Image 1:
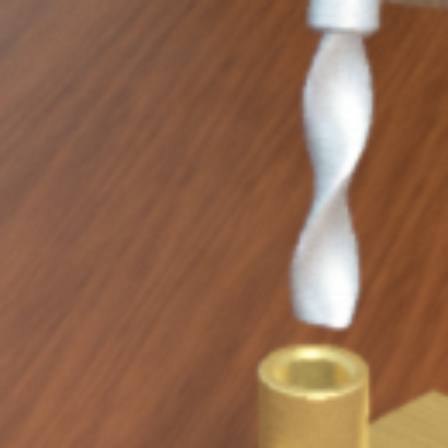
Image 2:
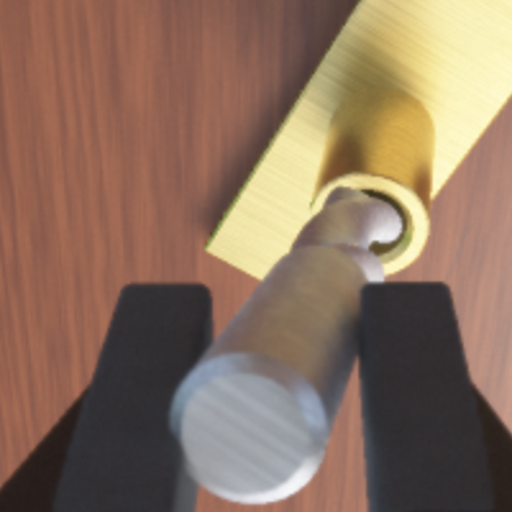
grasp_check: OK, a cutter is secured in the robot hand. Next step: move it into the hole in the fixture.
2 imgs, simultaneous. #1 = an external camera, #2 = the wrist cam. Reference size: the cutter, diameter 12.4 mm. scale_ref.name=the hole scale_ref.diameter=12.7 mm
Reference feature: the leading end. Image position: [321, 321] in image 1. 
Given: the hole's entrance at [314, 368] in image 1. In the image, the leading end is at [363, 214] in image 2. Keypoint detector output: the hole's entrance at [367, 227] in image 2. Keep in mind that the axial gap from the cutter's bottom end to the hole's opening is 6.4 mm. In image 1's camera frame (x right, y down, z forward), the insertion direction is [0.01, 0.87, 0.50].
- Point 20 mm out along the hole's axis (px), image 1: [316, 269]
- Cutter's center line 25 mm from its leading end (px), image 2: [345, 247]
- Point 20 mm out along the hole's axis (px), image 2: [356, 298]
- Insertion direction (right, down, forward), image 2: [0.11, -0.56, 0.82]
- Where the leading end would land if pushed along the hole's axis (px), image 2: [367, 193]
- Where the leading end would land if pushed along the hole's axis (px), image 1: [320, 352]

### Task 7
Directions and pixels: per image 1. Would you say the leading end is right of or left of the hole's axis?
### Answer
Right

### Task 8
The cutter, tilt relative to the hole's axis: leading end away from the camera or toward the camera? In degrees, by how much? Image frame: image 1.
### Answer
20.2° toward

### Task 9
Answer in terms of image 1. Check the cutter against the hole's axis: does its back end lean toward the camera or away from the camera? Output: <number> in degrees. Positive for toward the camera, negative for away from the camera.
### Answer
-20.2

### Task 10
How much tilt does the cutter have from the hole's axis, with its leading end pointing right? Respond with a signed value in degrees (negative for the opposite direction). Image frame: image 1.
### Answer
-2.8

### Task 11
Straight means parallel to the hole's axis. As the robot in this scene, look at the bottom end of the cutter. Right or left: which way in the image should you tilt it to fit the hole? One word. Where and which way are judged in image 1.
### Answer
right

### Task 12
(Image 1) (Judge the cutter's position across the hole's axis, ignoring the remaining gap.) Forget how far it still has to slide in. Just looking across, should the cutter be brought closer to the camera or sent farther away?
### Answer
closer

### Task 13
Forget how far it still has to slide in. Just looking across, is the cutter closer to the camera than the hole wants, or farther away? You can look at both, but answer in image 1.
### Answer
farther away
